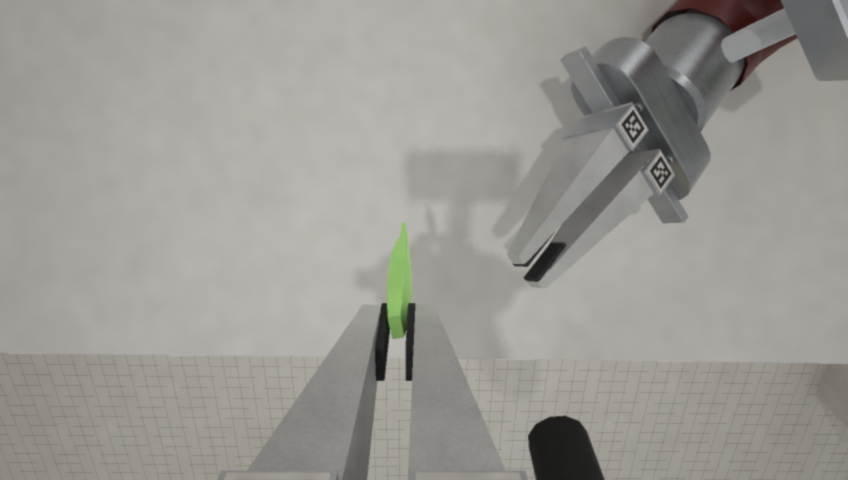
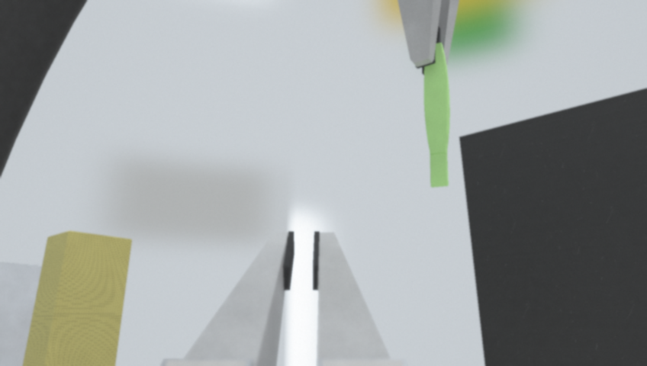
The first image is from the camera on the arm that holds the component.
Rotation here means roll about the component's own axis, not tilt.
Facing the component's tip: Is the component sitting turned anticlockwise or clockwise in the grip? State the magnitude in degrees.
Clockwise, 9 deg
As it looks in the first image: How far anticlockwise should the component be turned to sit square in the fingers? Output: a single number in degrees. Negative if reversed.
-9
